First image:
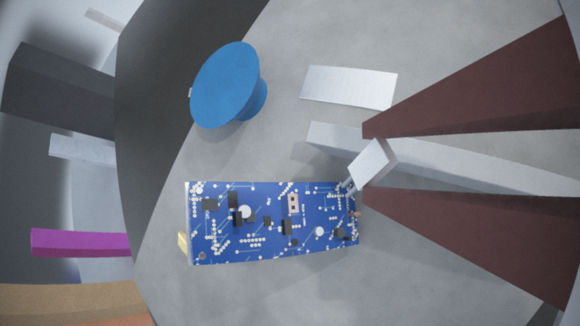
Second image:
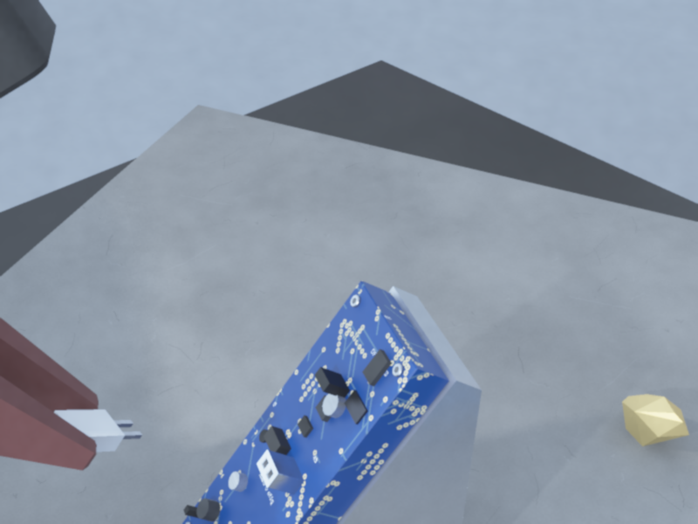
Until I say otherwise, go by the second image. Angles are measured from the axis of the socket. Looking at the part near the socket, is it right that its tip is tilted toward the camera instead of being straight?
No

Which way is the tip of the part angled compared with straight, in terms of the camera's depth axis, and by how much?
Away from the camera, 17.7°

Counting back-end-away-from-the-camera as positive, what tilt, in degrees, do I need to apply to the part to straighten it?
17.7 degrees

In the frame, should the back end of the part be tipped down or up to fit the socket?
up

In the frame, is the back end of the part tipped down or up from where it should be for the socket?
down

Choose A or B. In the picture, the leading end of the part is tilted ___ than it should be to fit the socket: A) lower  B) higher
B
